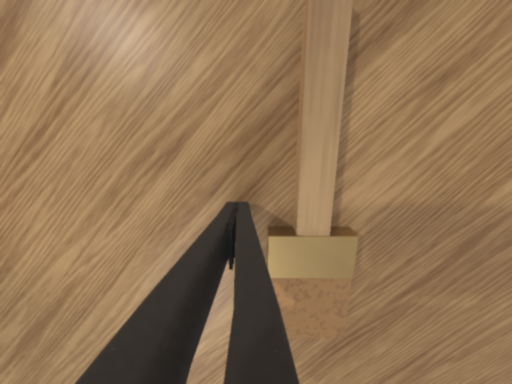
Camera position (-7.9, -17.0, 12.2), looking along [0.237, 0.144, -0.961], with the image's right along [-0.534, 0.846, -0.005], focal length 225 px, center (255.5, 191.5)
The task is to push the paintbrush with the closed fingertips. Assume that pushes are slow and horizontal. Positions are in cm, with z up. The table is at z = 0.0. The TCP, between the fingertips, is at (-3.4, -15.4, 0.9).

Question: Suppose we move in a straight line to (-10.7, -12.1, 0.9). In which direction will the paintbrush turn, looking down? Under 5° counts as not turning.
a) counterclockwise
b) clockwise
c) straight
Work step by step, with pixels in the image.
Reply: The push goes from (237, 217) to (372, 131).
In the image, it goes mostly right.
The center of mass is at (310, 229).
The push's line passes above the center of mass.
Pushing right, above the center of mass, turns it clockwise.
Answer: b
